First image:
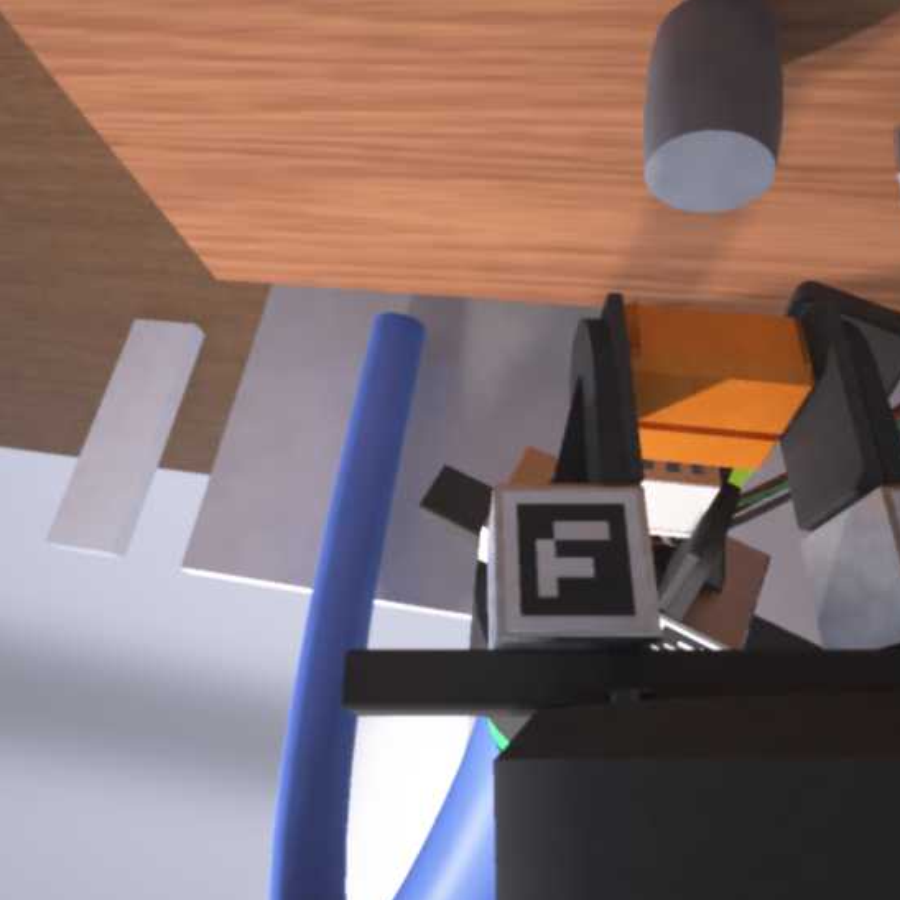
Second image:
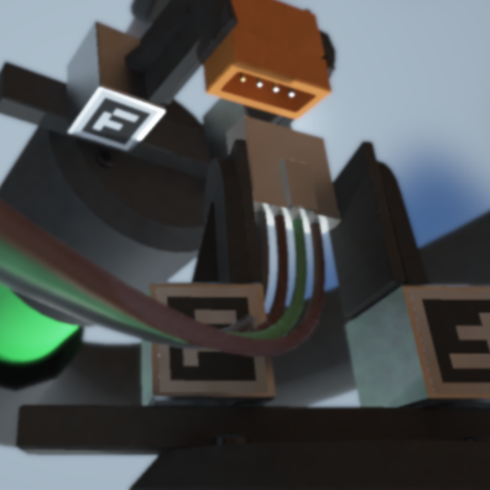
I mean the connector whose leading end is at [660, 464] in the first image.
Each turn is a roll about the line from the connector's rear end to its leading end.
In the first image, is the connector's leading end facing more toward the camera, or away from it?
toward
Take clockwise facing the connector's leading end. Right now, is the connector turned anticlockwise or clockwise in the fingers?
anticlockwise
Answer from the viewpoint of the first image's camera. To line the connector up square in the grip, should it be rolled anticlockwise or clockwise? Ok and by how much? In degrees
22° clockwise
